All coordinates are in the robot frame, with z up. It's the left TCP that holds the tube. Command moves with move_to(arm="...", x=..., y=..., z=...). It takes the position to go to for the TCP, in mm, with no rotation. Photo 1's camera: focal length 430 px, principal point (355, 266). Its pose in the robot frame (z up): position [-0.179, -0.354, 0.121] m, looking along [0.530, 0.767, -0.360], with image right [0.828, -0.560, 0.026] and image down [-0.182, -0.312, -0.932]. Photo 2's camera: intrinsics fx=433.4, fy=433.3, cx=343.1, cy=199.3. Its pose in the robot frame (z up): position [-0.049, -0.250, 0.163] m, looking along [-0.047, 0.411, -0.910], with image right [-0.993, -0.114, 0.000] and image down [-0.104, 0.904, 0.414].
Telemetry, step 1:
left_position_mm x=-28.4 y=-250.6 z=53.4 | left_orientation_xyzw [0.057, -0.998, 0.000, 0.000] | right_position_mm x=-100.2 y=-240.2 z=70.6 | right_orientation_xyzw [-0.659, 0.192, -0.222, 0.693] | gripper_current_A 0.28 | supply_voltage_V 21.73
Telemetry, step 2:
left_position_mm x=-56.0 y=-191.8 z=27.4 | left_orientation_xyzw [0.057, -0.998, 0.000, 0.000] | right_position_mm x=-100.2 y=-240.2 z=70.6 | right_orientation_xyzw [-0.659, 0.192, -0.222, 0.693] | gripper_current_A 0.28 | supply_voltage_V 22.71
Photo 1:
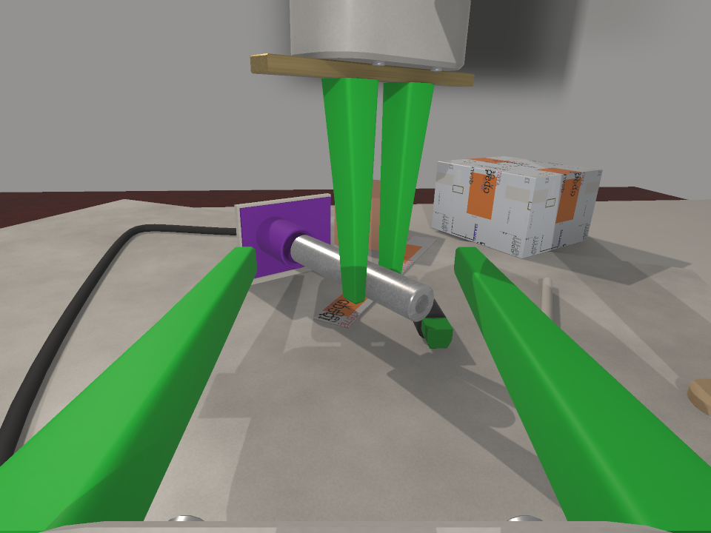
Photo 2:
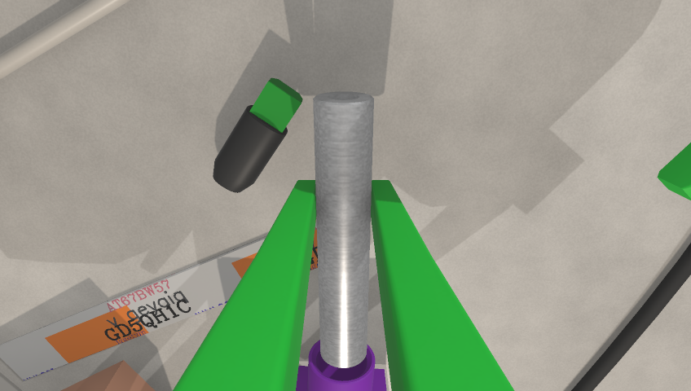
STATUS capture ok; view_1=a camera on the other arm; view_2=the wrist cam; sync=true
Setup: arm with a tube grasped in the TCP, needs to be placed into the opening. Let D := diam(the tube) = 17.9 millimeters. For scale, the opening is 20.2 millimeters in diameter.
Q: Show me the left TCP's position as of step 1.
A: x=-28.4 y=-250.6 z=53.4
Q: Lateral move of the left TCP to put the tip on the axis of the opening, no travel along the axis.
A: move_to(arm="left", x=-55.6, y=-191.8, z=26.1)
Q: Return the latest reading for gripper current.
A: 0.28 A
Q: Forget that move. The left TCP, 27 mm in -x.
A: move_to(arm="left", x=-83.0, y=-191.8, z=27.4)
